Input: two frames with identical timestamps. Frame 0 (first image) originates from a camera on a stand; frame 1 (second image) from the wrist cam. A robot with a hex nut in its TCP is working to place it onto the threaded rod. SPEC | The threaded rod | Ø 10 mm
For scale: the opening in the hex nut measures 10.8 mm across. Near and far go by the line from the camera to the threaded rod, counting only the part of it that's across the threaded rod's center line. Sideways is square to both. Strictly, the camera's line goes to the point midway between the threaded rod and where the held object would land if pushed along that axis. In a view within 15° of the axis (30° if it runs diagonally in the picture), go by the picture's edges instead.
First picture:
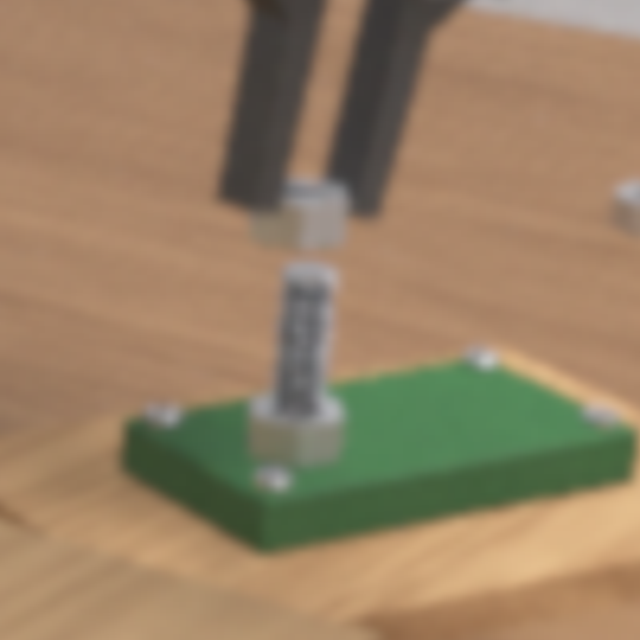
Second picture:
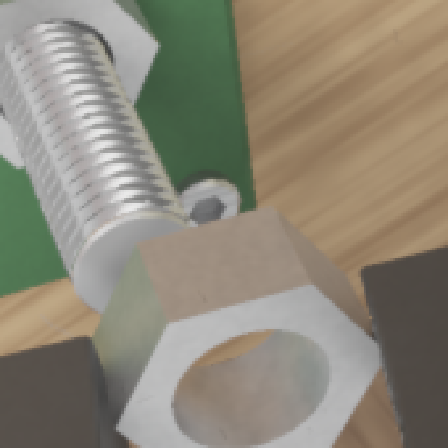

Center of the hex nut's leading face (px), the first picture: (295, 238)
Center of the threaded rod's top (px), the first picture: (309, 270)
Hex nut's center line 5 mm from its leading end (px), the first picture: (298, 210)
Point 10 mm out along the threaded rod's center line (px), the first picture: (314, 216)
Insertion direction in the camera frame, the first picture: [0.00, 0.90, 0.43]
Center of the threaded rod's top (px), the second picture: (138, 268)
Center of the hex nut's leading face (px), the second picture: (215, 308)
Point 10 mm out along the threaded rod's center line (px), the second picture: (177, 357)
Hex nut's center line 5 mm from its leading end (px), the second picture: (236, 356)
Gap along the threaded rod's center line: 7 mm
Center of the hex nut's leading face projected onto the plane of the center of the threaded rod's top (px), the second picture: (187, 251)
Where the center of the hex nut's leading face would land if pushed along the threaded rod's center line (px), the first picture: (292, 273)
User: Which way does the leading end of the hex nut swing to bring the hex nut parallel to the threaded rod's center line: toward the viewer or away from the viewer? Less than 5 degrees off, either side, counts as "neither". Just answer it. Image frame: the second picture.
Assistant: neither
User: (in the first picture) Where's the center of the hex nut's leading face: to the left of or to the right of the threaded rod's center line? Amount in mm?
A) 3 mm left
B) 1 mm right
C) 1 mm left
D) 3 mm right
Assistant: A
